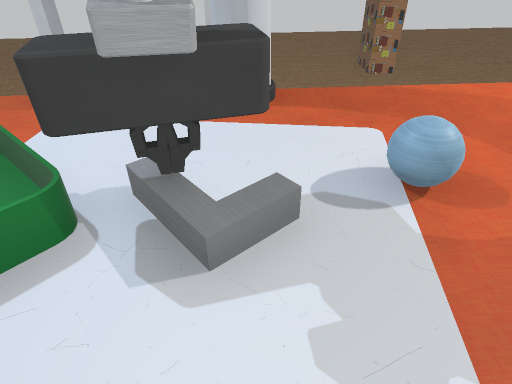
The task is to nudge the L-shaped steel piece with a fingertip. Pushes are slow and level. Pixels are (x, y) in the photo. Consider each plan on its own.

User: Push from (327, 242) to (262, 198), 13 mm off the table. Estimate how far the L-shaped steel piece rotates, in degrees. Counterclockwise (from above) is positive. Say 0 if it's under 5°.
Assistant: 20

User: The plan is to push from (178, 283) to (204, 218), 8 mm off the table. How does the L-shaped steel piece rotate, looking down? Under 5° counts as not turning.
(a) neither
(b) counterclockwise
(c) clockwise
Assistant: b

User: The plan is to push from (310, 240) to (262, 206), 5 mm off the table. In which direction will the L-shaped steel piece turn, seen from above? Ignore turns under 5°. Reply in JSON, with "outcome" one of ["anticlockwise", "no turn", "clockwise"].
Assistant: {"outcome": "anticlockwise"}

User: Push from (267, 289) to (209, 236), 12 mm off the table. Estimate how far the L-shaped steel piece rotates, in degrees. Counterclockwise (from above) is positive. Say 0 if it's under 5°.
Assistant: -21

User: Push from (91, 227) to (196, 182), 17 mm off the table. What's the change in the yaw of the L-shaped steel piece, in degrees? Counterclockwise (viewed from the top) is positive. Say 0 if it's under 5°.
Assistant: -43

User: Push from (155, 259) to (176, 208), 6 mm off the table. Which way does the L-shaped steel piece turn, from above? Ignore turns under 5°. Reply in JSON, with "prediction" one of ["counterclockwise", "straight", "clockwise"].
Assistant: {"prediction": "clockwise"}
